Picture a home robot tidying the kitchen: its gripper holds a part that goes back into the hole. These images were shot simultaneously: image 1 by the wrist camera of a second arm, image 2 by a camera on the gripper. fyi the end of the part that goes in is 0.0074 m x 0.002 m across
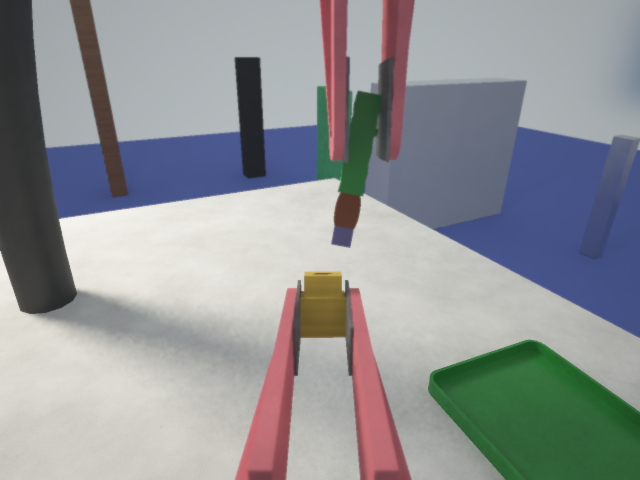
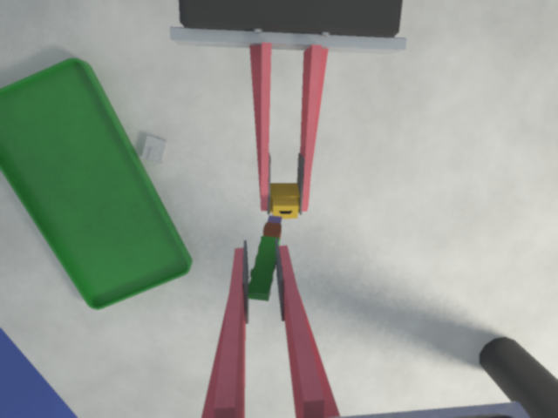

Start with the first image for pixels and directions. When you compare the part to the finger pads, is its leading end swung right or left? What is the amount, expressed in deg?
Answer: Left, 11°

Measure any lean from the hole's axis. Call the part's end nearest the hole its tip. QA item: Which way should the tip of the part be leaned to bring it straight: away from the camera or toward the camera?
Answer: The tip should be leaned 2° away from the camera.

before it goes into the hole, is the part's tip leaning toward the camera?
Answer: yes

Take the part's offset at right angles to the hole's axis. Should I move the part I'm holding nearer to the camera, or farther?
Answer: I should move it farther.

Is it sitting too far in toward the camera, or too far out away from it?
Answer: Too far in toward the camera

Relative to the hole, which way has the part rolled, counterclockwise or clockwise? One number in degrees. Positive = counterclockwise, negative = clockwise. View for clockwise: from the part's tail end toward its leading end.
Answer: 0

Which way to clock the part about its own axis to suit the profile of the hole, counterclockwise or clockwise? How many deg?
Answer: 0°
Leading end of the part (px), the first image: (340, 246)
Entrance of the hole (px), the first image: (323, 273)
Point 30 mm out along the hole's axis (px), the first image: (322, 196)
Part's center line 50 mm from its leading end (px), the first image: (365, 112)
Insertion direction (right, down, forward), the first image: [0.00, 0.99, 0.13]
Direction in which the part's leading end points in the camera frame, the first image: [-0.18, 0.98, 0.09]
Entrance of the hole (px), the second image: (285, 212)
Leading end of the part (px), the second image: (275, 217)
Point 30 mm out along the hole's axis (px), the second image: (290, 245)
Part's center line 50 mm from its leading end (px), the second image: (260, 285)
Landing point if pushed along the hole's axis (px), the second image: (274, 205)
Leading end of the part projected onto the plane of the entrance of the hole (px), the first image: (340, 275)
